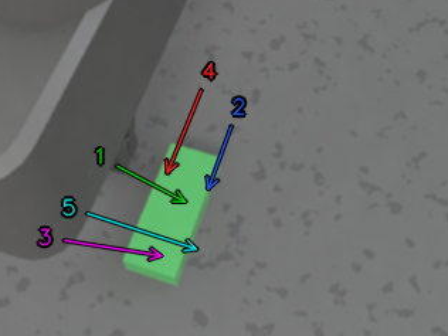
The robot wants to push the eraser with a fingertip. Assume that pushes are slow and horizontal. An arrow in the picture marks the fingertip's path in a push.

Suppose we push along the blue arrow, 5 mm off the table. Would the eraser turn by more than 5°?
Yes.
